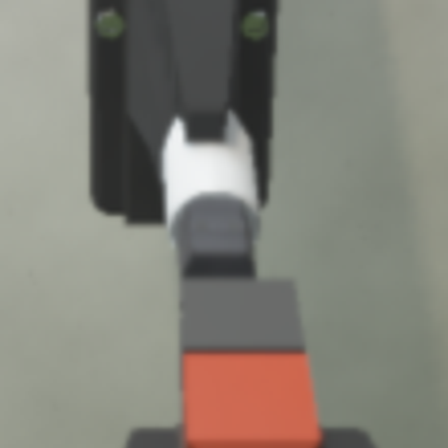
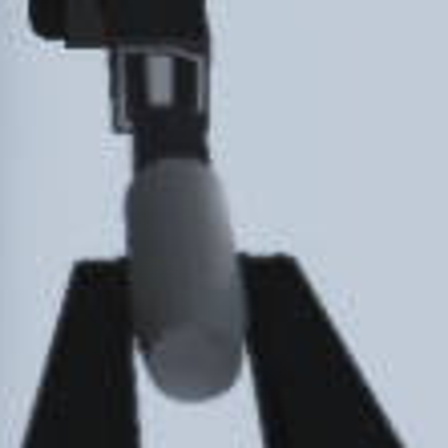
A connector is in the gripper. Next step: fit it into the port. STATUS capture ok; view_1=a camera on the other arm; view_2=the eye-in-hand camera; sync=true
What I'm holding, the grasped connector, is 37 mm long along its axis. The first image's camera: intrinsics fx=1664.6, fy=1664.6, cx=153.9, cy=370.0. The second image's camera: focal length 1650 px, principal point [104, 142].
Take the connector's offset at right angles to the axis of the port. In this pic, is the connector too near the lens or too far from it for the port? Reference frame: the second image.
Too far
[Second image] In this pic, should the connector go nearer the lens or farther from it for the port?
Nearer
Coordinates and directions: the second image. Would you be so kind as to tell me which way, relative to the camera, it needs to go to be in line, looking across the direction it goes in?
Toward the camera
